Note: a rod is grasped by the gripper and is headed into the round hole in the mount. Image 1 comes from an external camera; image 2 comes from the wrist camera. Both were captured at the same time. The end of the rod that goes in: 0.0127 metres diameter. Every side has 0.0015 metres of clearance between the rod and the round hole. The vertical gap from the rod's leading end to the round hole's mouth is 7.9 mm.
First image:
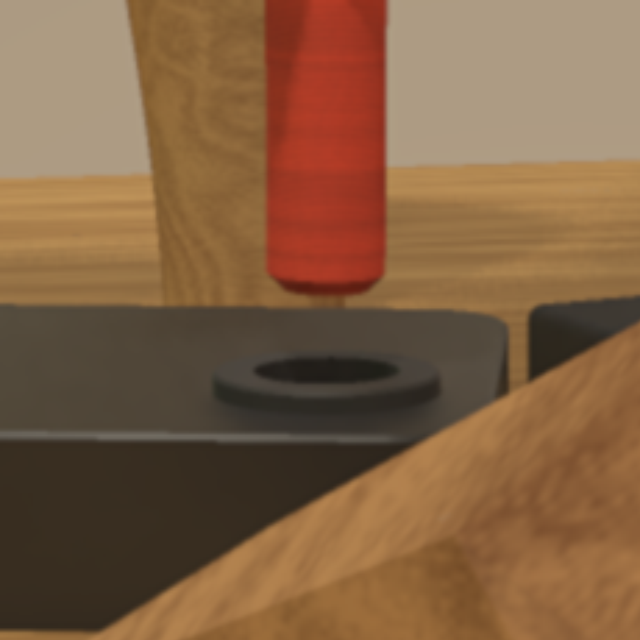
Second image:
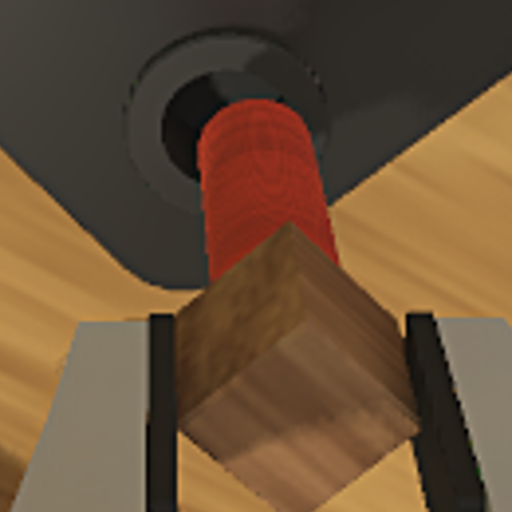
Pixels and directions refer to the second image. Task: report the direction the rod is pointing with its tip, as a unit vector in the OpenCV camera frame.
[-0.02, -0.38, 0.92]
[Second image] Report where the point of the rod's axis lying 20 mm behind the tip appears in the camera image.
[269, 239]
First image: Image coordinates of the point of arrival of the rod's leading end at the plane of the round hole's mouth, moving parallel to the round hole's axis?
[327, 363]
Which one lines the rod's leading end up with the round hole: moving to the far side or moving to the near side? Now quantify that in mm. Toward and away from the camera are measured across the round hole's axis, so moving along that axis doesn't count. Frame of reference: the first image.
3.8 mm to the near side
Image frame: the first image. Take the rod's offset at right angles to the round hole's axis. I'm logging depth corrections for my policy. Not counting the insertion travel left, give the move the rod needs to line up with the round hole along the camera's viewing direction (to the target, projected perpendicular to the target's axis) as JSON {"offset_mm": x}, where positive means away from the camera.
{"offset_mm": -3.8}
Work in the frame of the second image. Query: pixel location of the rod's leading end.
[253, 141]
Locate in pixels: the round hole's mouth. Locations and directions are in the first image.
[326, 370]
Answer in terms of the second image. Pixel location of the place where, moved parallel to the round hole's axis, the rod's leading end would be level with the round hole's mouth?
[249, 109]
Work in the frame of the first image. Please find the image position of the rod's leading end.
[326, 290]
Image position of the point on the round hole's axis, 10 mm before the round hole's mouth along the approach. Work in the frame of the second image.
[230, 172]
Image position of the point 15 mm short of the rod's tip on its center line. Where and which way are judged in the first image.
[326, 146]
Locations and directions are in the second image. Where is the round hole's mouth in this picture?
[226, 129]
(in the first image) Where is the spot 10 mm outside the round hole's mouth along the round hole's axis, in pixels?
[324, 275]
